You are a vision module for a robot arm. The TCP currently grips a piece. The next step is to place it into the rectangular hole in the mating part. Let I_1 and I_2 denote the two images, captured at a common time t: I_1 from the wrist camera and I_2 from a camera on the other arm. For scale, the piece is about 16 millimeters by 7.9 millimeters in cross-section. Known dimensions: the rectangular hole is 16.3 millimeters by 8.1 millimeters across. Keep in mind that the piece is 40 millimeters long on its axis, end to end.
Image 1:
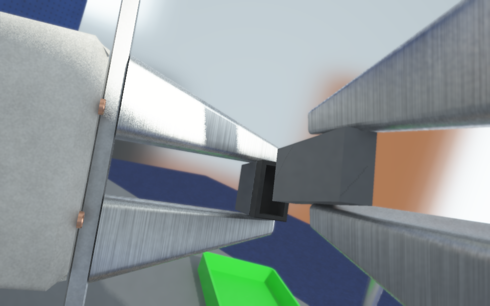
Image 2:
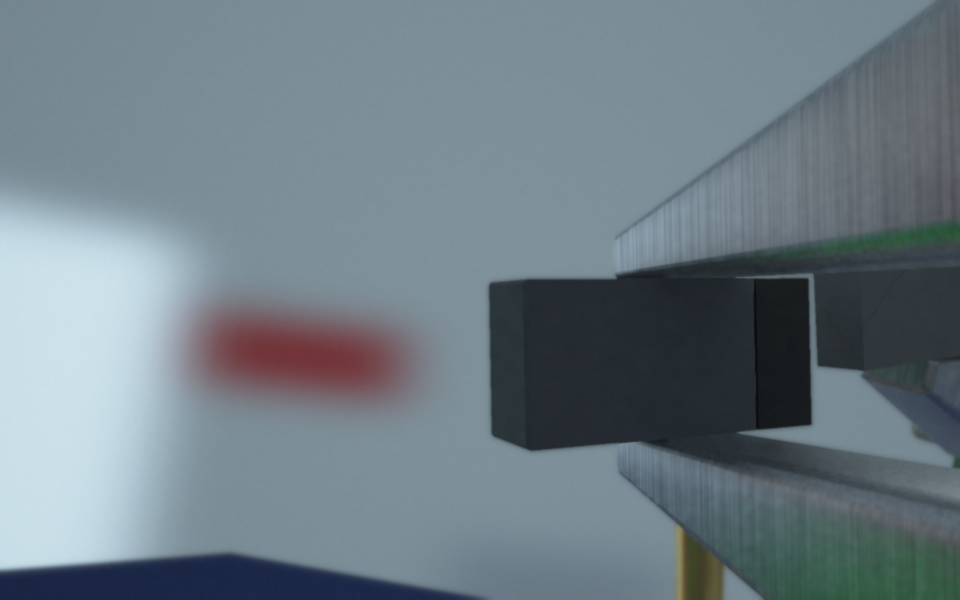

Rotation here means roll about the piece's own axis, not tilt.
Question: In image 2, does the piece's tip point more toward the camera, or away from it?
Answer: Toward

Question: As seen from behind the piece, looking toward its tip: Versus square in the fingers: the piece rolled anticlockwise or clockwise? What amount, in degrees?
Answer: Clockwise, 10 deg
